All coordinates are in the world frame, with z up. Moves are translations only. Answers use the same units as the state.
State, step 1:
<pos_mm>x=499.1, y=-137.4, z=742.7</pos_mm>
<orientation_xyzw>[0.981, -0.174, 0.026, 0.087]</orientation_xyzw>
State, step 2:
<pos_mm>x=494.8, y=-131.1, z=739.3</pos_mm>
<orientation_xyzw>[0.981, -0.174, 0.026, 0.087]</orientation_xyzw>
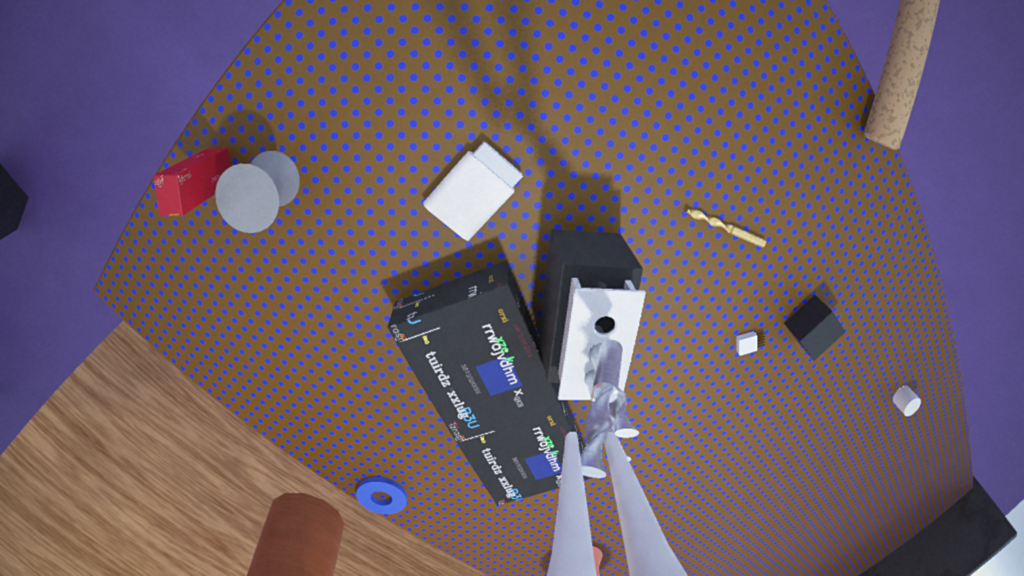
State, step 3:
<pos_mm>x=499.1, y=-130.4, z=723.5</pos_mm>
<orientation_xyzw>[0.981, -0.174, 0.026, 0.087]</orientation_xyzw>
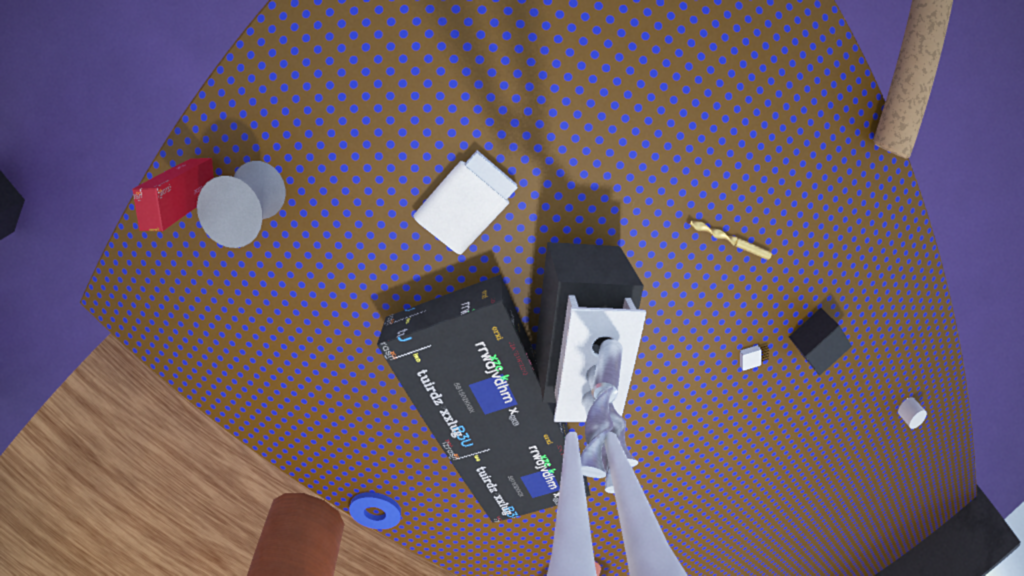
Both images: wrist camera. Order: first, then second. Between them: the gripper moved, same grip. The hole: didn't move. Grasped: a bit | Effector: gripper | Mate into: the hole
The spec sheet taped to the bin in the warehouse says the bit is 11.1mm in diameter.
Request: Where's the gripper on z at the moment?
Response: 723.5 mm
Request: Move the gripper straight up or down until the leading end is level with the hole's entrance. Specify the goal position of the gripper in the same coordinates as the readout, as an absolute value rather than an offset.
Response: x=499.1, y=-130.4, z=719.5
